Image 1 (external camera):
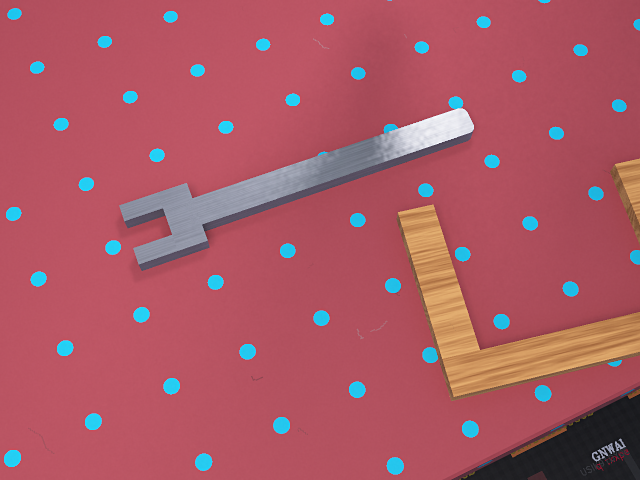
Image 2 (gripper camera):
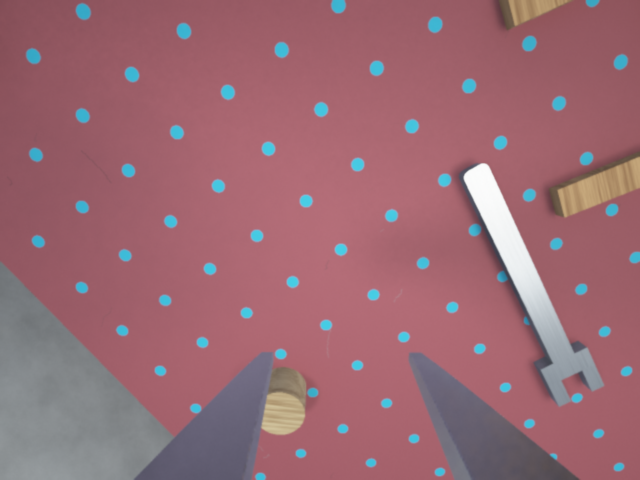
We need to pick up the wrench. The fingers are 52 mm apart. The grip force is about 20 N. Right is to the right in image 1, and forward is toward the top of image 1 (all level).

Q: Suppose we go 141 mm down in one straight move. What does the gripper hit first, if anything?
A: Nothing
